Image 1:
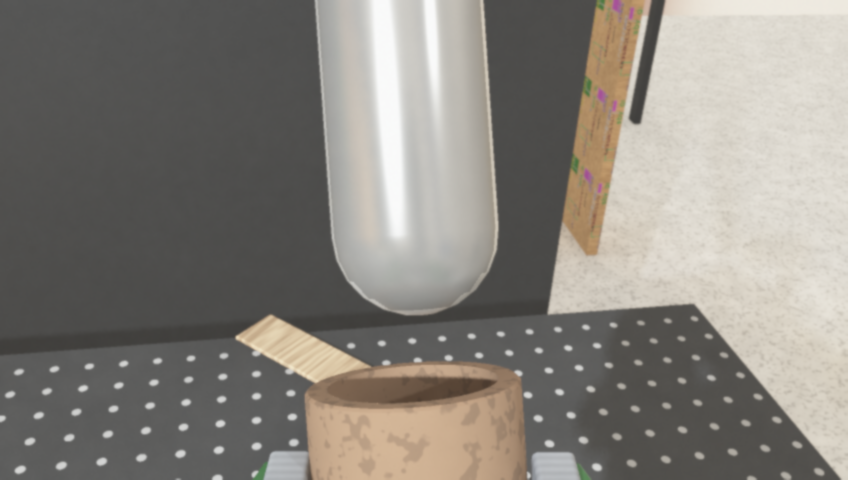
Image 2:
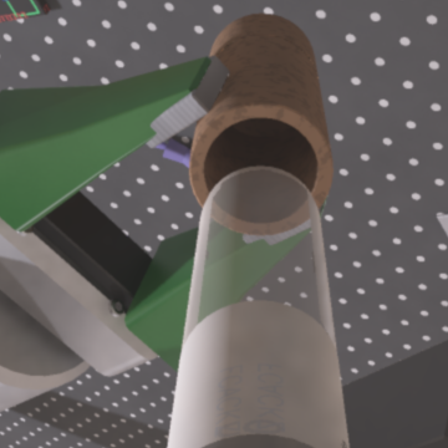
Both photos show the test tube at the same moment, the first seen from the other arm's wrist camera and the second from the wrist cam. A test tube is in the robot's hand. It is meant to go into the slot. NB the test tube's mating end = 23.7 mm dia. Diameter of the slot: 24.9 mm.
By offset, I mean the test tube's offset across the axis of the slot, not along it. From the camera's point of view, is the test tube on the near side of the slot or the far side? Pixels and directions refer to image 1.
The near side.
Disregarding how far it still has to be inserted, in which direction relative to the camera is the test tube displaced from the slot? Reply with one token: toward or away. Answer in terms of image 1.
toward
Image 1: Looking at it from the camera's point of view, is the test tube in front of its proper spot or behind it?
front
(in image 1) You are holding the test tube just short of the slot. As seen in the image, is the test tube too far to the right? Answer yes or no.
Yes
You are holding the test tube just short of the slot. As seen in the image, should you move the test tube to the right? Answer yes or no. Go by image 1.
No
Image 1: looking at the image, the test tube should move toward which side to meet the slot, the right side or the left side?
the left side
